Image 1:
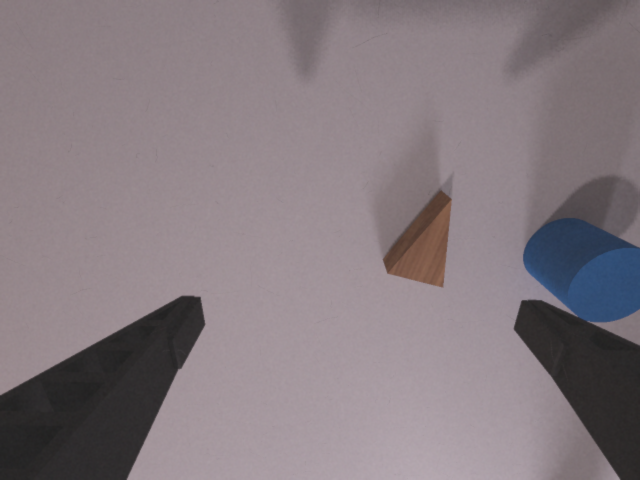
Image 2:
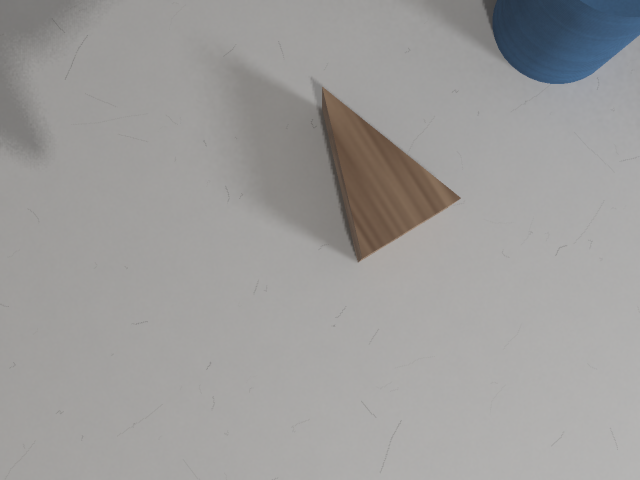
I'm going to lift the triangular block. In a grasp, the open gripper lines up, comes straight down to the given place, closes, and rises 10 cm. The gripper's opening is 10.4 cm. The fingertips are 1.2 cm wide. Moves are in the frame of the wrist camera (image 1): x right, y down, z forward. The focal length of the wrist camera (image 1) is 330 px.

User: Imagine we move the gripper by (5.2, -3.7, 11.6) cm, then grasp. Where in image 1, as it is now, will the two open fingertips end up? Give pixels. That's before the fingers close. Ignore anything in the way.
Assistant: (338, 221) and (491, 222)

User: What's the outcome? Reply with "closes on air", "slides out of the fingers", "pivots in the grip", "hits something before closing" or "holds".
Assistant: holds

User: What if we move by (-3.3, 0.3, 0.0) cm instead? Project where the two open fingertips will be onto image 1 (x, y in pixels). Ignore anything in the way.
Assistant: (106, 320) and (416, 324)

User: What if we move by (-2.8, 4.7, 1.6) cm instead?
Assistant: (145, 422) and (415, 428)

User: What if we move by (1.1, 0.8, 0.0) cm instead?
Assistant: (236, 333) and (550, 337)

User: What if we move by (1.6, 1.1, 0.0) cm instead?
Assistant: (251, 343) and (565, 348)

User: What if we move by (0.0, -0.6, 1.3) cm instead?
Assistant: (215, 287) and (495, 290)

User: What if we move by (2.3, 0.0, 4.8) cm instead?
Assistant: (285, 289) and (504, 291)

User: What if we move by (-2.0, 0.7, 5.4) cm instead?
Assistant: (200, 302) and (409, 304)

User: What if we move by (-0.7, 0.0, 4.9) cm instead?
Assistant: (223, 288) and (439, 291)
